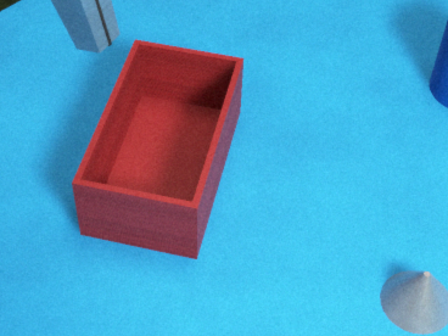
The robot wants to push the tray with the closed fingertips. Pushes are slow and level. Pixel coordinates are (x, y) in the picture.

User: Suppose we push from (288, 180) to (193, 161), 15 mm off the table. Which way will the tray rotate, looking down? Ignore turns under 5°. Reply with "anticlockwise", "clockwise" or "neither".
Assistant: neither

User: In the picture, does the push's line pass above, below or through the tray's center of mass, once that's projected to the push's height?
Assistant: Through it

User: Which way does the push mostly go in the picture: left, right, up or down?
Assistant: left
